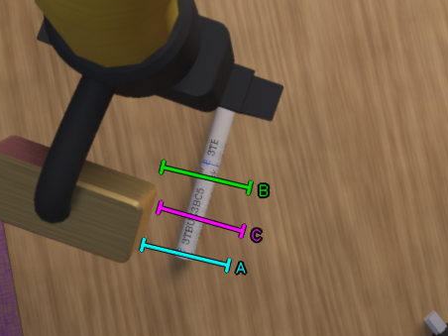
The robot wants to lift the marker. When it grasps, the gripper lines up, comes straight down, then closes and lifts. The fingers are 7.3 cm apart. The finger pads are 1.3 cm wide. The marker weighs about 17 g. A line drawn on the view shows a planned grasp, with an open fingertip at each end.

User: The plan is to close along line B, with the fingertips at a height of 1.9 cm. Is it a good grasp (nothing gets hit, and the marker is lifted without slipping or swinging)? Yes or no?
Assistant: No
